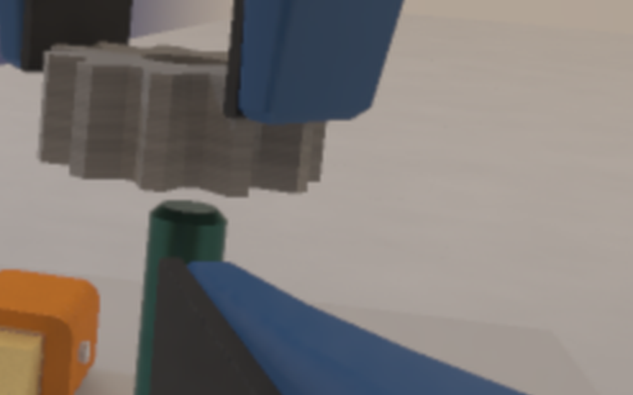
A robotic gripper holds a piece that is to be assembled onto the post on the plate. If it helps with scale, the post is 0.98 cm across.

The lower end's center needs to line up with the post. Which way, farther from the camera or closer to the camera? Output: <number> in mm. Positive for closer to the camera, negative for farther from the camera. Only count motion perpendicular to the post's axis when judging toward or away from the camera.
0

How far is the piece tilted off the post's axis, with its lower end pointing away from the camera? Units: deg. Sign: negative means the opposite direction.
0

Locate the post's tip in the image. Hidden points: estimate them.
(189, 205)

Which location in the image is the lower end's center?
(175, 166)

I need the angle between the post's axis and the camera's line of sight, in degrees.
78°

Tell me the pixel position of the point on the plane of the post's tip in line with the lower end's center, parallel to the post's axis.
(172, 203)

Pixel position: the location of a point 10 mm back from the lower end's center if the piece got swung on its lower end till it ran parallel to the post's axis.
(182, 88)

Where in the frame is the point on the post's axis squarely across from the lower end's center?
(192, 168)
